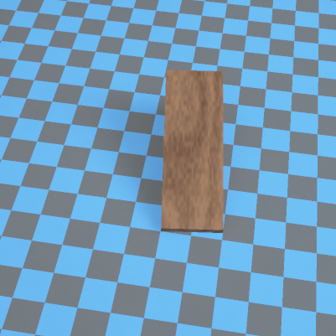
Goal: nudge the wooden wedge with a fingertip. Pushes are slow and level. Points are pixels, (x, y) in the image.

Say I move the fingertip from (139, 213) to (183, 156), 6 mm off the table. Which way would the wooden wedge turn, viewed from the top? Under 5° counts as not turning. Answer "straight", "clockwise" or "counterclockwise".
counterclockwise
